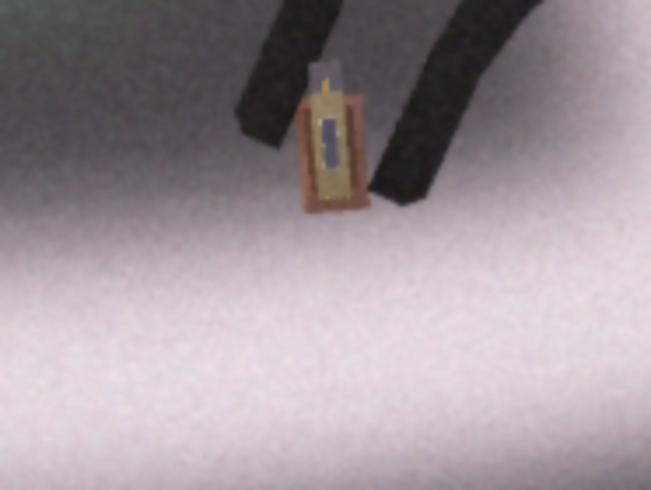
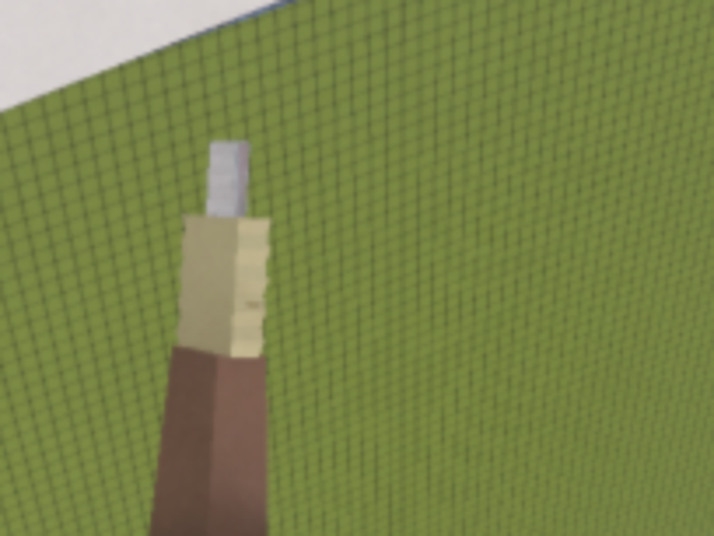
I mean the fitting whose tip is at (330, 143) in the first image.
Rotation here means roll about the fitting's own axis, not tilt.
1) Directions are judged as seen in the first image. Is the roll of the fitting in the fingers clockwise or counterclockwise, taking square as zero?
Counterclockwise
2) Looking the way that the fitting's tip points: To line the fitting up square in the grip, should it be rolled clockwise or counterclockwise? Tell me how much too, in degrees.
Counterclockwise, 29 degrees
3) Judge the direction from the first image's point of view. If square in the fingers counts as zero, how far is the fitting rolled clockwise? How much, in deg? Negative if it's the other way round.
-29
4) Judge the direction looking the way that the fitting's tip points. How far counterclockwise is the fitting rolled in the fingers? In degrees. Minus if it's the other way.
-29
